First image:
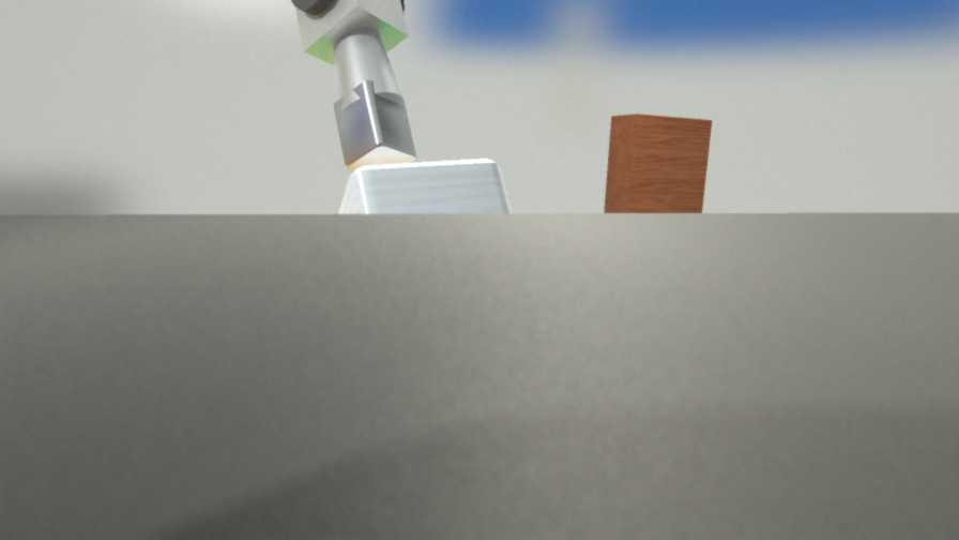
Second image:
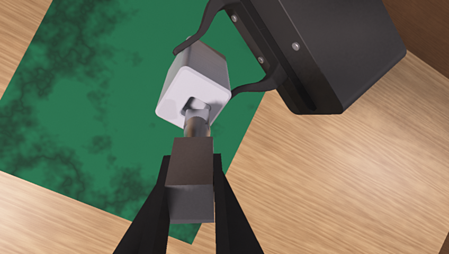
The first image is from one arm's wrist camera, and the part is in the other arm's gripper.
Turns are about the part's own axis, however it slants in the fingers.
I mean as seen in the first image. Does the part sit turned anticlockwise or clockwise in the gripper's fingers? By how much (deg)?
0°

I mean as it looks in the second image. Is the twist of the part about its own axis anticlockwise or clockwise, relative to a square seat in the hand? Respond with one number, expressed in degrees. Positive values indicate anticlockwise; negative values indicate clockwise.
0

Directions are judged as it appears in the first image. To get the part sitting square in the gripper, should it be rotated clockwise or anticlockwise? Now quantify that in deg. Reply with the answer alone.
0°
